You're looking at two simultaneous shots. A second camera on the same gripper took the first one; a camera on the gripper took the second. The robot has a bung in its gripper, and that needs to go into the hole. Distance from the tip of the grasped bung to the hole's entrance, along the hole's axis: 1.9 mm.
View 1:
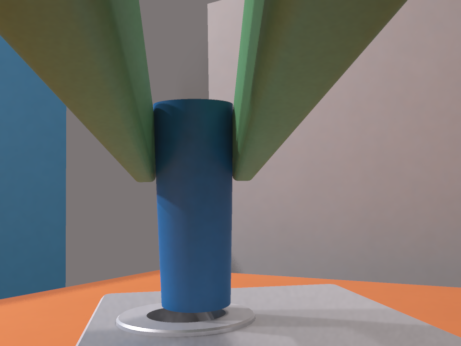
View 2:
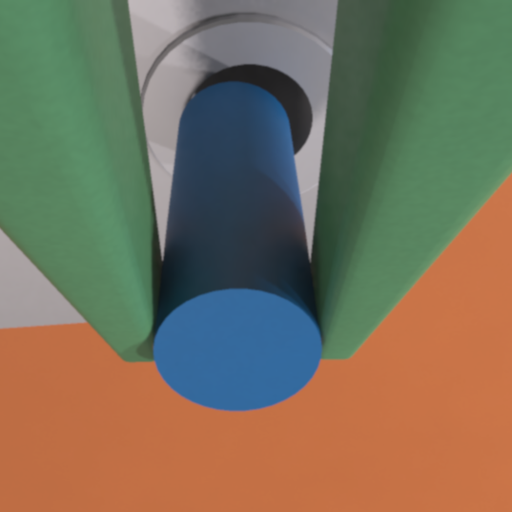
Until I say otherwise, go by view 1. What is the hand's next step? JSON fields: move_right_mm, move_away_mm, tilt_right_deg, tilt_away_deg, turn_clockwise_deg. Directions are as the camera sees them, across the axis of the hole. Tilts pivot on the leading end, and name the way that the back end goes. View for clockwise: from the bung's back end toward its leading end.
{"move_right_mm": -2.1, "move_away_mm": -0.6, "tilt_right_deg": 0, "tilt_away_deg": 3, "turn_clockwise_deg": 0}
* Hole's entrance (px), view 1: (186, 313)
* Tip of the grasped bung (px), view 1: (196, 303)
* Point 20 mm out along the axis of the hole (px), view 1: (185, 217)
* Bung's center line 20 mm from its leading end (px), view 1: (194, 208)
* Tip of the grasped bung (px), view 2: (234, 132)
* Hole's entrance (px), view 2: (250, 120)
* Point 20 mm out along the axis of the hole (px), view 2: (253, 216)
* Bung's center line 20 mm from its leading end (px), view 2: (235, 222)
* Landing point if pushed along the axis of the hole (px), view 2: (234, 124)
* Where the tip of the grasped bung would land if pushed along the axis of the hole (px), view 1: (196, 312)
